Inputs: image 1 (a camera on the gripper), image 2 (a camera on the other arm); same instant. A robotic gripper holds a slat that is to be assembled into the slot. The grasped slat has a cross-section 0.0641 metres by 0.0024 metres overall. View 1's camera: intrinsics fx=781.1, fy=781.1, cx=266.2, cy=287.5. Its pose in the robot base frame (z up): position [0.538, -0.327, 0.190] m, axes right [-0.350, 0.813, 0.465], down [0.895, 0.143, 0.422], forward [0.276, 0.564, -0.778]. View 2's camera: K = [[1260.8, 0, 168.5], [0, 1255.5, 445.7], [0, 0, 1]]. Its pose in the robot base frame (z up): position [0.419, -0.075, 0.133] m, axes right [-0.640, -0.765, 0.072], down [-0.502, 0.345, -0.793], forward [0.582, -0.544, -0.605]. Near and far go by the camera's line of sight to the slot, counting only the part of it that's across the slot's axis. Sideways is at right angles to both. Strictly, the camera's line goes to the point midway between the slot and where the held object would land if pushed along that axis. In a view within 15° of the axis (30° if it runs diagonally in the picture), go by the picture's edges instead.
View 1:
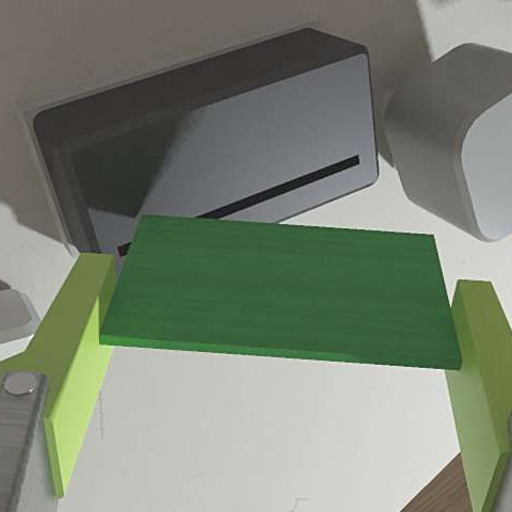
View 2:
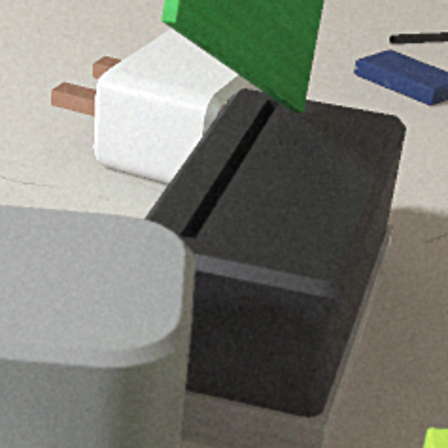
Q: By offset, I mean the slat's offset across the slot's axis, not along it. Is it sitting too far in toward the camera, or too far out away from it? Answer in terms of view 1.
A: Too far out away from it
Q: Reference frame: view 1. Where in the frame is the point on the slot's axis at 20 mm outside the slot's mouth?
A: [286, 234]
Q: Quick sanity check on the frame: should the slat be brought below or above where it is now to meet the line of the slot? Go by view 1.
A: Below
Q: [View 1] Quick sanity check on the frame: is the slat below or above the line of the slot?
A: Above
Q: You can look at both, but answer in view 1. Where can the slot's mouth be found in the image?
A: [245, 203]
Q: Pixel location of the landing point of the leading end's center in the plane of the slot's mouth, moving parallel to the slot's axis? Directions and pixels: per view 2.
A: [231, 164]
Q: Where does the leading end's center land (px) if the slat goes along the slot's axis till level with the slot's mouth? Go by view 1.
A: [251, 201]
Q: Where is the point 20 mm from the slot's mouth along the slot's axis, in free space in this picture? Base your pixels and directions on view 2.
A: [246, 55]
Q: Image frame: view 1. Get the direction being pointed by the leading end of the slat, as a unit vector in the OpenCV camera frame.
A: [0.05, -0.59, 0.81]
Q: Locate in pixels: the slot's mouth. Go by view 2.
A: [235, 161]
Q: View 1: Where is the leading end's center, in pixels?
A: [286, 228]
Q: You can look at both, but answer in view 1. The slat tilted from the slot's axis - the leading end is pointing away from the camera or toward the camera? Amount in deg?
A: 18° away
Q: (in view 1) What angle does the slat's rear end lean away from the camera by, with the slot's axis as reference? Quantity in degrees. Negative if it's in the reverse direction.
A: -18
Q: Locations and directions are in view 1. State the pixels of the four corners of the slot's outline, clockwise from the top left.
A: [117, 246], [358, 154], [359, 164], [120, 257]
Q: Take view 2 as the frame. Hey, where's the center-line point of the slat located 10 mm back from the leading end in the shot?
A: [251, 16]
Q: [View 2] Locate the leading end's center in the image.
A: [241, 73]
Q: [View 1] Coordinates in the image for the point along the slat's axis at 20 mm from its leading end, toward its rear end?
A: [283, 281]
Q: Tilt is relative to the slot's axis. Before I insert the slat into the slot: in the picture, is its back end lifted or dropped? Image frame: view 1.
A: Dropped
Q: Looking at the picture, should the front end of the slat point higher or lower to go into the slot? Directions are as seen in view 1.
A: lower
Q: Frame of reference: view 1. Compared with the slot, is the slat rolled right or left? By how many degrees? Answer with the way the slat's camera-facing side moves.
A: 11° right
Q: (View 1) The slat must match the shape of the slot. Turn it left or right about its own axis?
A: Left
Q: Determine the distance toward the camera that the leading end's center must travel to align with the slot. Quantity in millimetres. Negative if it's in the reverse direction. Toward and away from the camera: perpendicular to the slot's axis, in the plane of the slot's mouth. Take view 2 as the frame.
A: -1
